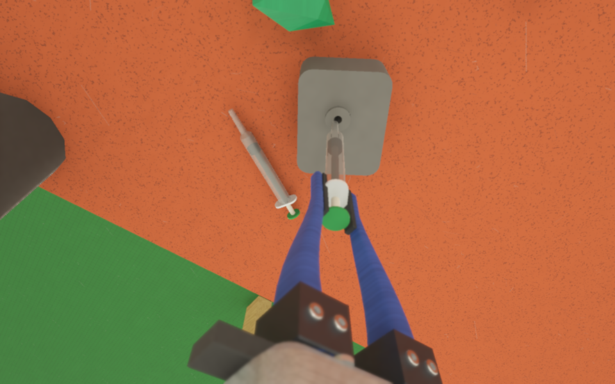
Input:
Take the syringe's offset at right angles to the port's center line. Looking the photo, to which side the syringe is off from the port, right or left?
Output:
Left
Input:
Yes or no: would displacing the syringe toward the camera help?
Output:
Yes
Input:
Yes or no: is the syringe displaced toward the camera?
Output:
No
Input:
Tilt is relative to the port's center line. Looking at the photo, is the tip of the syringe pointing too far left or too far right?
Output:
It's pointing too far right.
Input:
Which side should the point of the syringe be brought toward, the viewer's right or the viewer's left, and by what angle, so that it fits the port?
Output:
The viewer's left, 1.6°
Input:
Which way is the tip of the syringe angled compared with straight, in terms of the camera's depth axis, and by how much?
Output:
Away from the camera, 1.5°
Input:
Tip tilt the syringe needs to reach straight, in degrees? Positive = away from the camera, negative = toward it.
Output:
-1.5°
